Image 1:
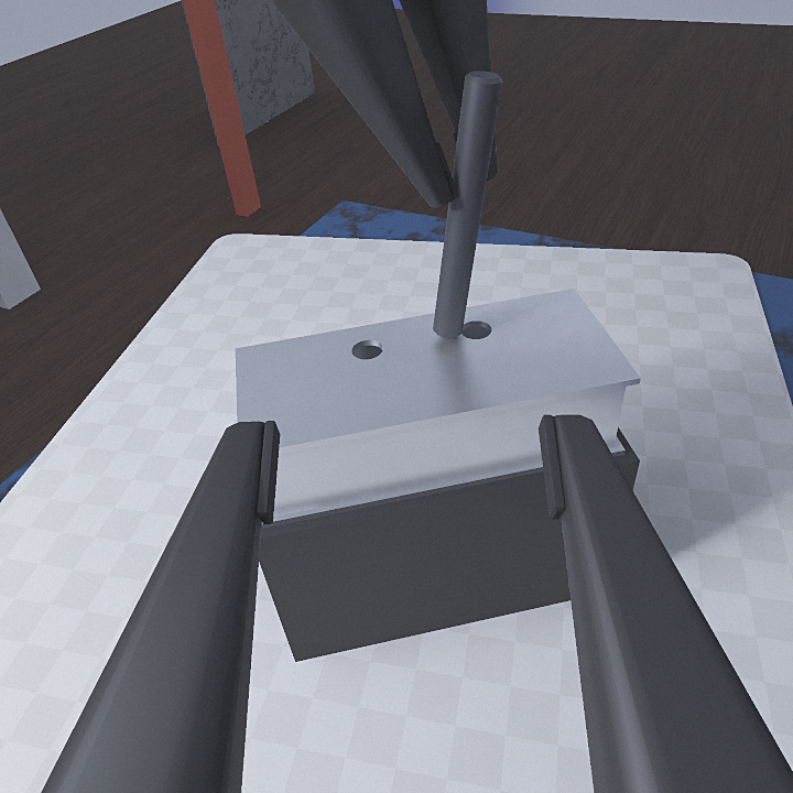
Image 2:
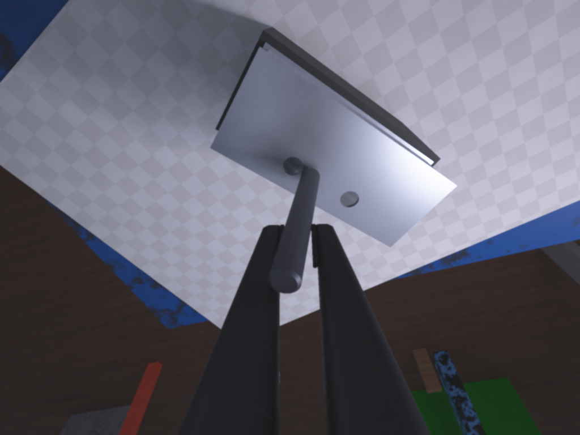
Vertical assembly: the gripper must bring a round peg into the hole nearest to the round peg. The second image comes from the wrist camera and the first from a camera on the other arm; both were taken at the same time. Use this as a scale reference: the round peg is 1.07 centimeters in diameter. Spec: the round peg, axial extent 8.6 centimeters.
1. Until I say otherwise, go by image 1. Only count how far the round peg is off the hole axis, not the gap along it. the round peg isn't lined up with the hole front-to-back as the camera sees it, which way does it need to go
back, away from the camera

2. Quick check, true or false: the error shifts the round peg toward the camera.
True

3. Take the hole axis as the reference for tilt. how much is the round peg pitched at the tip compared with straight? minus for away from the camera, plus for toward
+4°

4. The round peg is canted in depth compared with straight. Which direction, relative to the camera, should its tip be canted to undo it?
Away from the camera

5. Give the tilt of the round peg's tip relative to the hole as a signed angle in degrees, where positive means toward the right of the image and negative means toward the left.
-8°

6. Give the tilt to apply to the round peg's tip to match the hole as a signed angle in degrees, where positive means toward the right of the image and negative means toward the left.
+8°

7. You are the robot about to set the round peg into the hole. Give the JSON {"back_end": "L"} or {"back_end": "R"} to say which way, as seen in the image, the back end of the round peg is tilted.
{"back_end": "R"}

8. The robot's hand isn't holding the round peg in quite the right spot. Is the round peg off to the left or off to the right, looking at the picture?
It's off to the left.

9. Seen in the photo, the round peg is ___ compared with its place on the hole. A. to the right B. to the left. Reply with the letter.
B
